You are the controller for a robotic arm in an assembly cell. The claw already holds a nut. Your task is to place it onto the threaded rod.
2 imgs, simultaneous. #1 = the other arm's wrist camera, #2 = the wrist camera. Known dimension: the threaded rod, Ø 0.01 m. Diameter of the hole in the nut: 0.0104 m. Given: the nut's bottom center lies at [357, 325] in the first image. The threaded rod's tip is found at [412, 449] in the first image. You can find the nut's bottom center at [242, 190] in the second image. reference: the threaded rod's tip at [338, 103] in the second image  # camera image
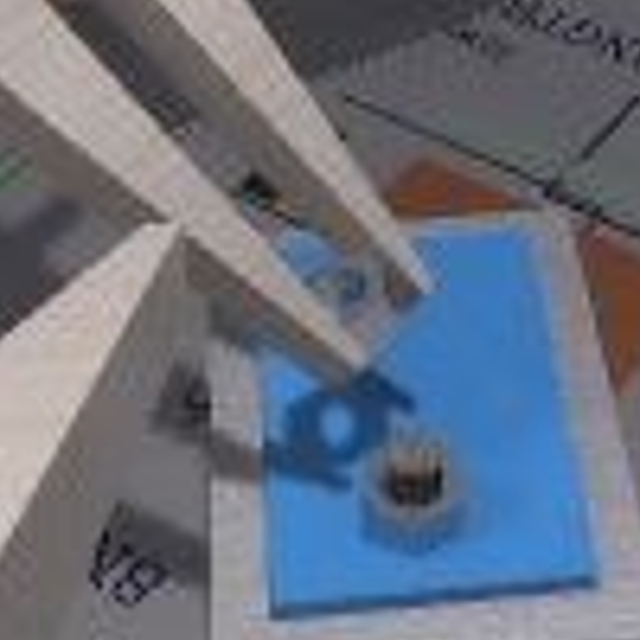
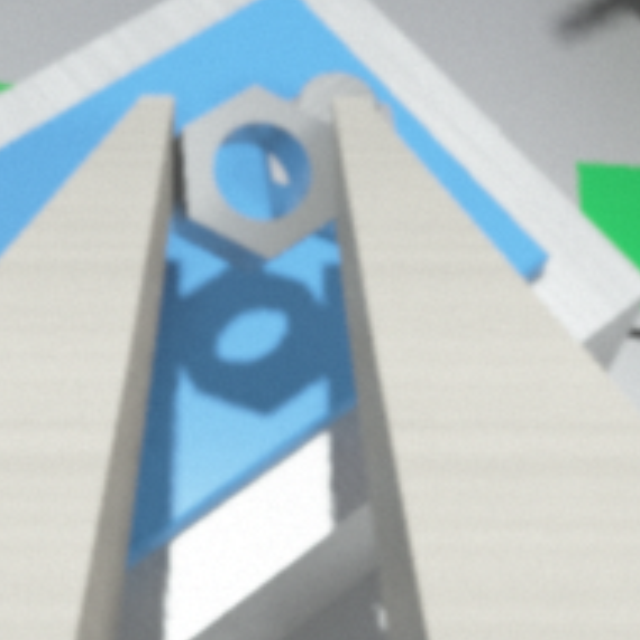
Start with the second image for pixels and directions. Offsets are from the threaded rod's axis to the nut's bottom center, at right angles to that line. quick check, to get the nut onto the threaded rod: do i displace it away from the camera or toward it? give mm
away from the camera, 18.6 mm
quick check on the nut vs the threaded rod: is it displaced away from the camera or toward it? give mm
toward the camera, 18.6 mm
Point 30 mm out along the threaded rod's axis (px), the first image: [407, 319]
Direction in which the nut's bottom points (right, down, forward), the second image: [-0.23, 0.32, 0.92]
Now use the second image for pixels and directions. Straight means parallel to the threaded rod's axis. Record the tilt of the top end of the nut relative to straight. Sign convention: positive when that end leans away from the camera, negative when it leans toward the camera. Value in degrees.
-14.7°
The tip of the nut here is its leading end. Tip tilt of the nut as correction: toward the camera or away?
As correction, the tip should be tilted 14.7° toward the camera.
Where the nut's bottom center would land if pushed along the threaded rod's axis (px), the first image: [360, 363]
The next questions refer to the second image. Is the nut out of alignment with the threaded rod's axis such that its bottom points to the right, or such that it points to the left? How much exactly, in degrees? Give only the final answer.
Left, 14.1 degrees
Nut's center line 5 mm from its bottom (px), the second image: [254, 178]
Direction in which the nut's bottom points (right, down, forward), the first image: [0.35, 0.66, 0.66]
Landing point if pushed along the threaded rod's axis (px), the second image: [240, 232]
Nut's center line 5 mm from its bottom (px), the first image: [345, 306]
